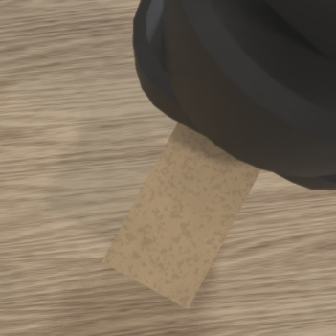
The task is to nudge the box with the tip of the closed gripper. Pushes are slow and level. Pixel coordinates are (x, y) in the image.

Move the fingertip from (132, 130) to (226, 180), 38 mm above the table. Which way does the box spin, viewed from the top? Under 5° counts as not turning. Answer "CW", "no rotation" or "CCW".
CW
